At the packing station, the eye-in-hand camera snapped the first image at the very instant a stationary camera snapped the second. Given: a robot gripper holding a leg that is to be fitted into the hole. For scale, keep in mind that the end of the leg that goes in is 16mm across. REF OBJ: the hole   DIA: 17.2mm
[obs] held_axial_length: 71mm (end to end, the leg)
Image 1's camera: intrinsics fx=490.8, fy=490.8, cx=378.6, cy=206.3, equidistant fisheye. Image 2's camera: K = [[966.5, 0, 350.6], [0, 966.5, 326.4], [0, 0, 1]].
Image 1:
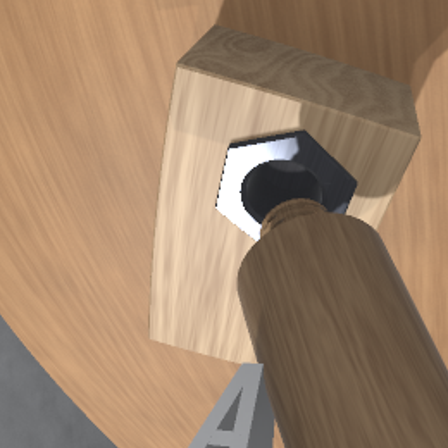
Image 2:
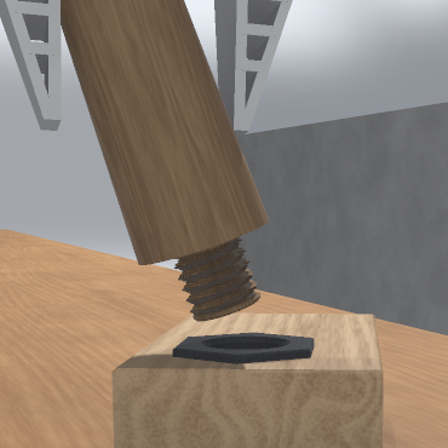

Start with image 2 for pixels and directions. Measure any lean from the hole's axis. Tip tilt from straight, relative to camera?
4° away from the camera.

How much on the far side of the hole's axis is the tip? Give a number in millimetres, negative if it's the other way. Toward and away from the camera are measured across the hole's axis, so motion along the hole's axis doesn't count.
2

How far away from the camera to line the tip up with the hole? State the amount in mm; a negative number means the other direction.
-2

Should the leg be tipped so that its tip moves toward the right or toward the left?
Its tip should move toward the left.

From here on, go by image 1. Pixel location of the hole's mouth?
x=283, y=197

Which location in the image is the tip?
x=295, y=227

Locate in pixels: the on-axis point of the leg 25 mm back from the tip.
x=327, y=312

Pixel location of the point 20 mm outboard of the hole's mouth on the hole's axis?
x=269, y=258

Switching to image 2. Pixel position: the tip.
x=227, y=308

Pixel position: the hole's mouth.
x=246, y=342

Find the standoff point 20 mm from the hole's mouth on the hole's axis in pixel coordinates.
x=245, y=250

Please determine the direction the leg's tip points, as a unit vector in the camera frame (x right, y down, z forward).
[0.30, 0.93, 0.23]

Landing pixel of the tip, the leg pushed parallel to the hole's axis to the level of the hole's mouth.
x=228, y=341

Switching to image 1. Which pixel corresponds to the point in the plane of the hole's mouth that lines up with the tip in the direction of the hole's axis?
x=299, y=207

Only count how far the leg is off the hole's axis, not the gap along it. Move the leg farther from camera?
No

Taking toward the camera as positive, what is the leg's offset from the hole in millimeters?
-2 mm
